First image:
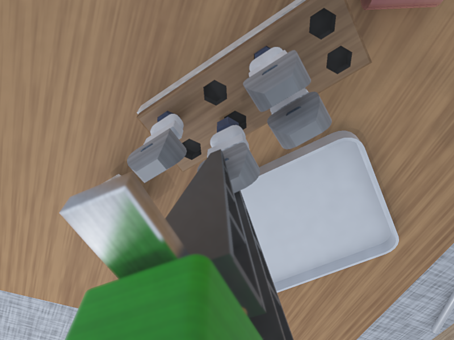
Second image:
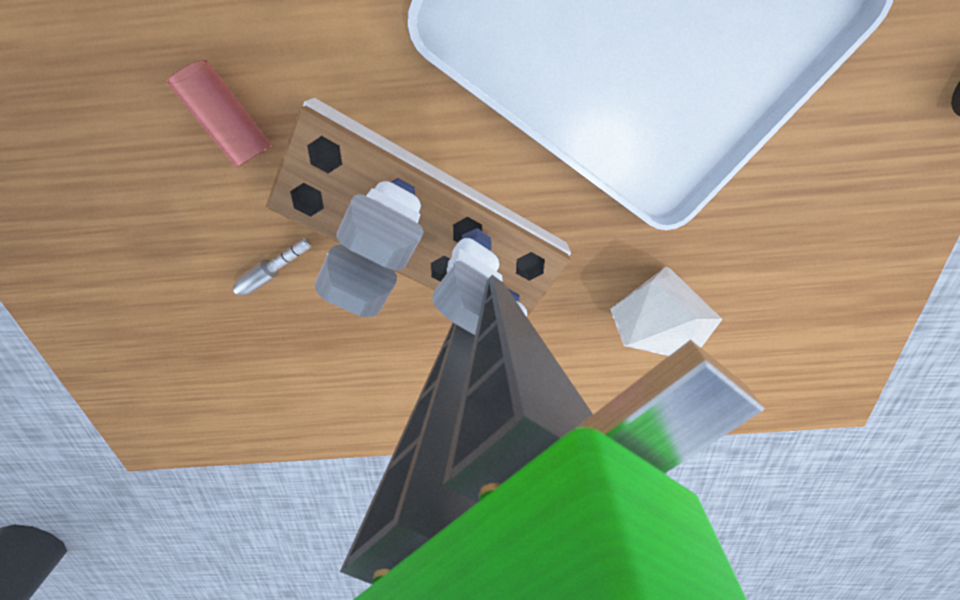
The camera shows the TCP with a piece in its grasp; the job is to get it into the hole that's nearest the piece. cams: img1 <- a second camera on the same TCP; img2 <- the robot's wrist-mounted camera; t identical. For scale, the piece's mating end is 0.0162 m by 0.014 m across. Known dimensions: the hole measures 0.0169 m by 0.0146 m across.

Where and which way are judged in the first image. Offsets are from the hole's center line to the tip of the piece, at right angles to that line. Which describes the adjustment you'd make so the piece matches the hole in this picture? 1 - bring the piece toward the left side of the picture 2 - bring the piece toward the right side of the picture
2
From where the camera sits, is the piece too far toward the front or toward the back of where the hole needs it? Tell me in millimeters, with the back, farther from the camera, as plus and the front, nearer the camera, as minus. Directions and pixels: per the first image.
+1.6 mm
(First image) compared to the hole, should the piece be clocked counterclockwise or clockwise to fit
counterclockwise
